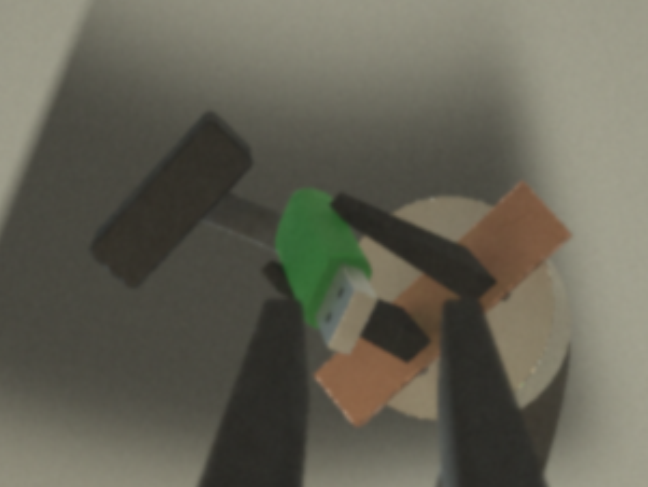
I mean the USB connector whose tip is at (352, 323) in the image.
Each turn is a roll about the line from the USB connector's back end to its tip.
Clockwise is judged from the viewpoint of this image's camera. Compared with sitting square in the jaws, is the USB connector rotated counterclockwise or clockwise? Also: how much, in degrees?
22° counterclockwise
